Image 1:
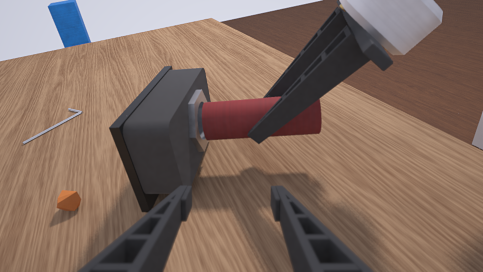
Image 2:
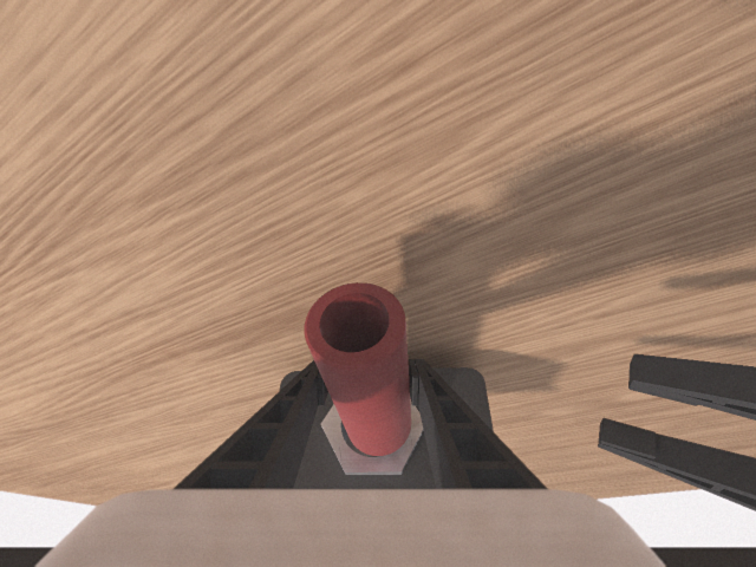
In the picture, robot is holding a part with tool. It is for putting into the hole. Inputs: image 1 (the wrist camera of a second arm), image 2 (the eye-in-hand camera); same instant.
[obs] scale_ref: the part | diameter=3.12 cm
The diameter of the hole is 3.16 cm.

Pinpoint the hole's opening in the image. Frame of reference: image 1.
(203, 120)

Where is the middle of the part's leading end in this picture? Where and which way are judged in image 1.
(206, 121)

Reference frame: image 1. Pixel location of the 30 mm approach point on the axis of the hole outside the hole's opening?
(238, 119)

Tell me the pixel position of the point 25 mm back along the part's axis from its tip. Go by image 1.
(236, 119)

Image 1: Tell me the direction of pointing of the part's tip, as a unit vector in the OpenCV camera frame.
[-0.99, 0.06, 0.13]

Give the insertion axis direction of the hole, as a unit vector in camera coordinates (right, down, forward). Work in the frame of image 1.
[-0.98, 0.03, 0.17]

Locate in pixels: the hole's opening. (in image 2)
(373, 423)

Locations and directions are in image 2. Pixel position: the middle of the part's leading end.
(378, 422)

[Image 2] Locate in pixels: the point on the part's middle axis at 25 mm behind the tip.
(373, 402)

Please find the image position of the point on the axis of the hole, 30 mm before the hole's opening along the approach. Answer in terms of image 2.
(369, 399)

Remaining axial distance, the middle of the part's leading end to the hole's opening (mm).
4 mm

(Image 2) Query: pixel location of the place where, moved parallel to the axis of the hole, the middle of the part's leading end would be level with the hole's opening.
(379, 424)

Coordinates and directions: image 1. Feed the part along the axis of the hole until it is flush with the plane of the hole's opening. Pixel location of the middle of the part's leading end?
(202, 121)

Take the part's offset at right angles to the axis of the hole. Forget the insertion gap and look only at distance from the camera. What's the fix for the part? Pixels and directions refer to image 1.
Move it away from the camera.

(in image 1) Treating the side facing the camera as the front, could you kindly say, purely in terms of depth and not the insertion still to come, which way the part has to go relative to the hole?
Toward the back

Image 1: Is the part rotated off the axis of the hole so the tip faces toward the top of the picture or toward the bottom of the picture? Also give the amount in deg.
1° down

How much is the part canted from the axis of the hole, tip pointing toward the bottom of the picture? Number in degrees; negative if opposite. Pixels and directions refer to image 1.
1

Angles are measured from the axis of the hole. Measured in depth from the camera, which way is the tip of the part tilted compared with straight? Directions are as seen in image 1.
Toward the camera

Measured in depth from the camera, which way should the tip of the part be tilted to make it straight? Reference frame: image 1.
Away from the camera

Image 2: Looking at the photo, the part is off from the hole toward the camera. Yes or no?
Yes

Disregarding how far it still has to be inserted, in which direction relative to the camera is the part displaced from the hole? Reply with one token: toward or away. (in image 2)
toward

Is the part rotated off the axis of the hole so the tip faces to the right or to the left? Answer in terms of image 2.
Right
